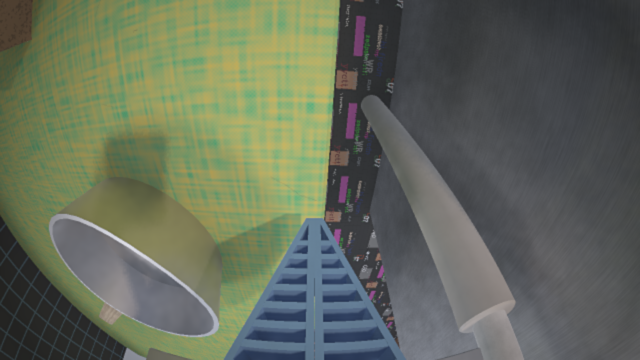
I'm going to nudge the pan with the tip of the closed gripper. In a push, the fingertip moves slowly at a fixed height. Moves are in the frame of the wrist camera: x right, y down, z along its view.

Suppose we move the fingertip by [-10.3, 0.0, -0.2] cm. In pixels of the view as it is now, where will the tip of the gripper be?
[152, 220]

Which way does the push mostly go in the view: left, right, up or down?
left

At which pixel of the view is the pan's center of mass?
[139, 262]

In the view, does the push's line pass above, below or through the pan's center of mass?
Above it

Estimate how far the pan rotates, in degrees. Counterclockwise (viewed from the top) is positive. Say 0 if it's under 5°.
17

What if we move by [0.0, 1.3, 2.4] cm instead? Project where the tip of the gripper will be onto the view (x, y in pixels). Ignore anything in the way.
[316, 239]

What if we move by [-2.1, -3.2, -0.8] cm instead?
[273, 167]

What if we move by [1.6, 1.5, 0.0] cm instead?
[344, 253]
